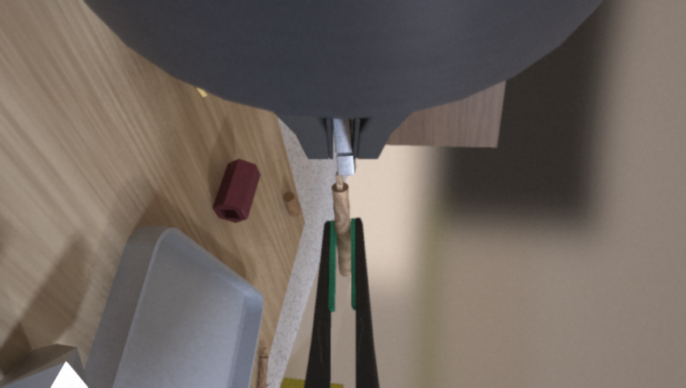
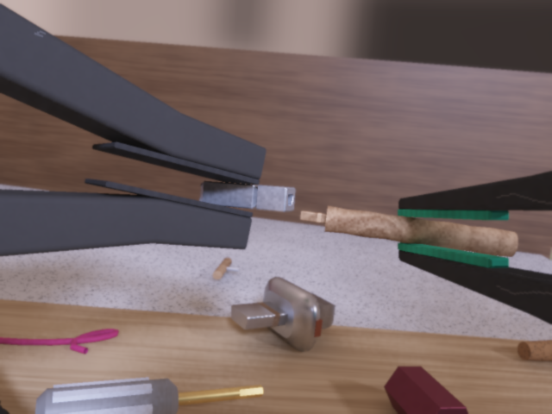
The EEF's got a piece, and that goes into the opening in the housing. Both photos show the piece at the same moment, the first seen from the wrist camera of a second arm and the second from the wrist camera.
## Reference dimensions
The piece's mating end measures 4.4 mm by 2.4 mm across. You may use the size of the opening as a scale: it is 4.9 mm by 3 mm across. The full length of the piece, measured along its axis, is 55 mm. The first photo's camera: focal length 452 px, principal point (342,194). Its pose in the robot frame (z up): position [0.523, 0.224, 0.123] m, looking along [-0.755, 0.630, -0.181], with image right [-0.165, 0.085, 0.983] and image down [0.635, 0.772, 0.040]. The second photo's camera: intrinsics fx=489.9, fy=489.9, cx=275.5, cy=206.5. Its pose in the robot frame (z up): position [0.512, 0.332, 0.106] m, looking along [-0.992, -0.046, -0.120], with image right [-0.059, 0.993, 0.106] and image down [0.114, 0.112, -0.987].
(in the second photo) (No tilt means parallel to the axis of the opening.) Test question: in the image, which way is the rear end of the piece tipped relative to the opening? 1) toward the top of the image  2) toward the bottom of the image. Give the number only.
2

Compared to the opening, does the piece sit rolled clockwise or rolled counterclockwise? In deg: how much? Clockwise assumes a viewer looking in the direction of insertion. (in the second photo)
Hard to tell from this view: somewhere between 9.0 degrees clockwise and 20.0 degrees counterclockwise. I'd look again from closer, or from another side.

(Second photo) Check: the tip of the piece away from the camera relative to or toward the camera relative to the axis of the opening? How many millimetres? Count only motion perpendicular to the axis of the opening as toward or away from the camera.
Away, 5 mm

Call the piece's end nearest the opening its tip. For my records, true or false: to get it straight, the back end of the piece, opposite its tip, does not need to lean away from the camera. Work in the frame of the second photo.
True

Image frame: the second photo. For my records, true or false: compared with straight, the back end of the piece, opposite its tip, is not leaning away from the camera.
False

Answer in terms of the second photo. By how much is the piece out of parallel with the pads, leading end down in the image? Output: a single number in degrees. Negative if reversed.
-7.8
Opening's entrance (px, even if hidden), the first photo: (347,171)
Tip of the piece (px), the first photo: (338,173)
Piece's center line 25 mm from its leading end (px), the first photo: (342,221)
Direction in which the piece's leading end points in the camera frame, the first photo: [-0.06, -0.81, -0.58]
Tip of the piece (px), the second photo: (301,215)
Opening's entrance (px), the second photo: (290,199)
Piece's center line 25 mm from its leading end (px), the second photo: (393,228)
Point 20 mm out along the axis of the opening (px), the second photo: (366,206)
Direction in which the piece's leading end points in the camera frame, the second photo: [-0.98, -0.14, 0.11]
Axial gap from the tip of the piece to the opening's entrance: 2 mm
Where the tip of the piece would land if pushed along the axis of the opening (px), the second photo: (294,214)
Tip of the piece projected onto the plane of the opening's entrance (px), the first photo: (338,168)
